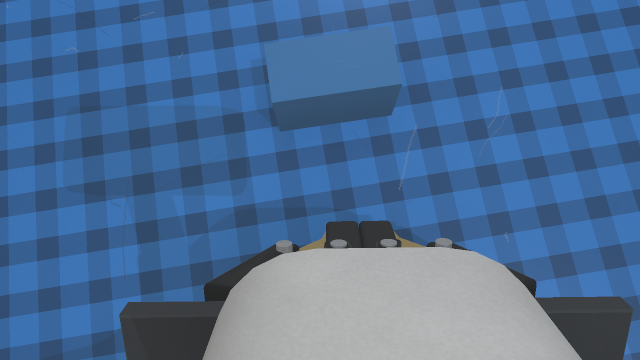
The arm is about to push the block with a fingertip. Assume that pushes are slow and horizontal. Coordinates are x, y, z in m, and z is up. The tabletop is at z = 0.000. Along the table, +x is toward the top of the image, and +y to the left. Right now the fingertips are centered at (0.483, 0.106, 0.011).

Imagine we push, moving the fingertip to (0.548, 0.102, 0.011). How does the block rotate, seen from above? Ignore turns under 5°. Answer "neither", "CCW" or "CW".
CCW

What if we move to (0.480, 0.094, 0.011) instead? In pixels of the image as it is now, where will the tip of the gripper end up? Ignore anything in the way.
(395, 252)
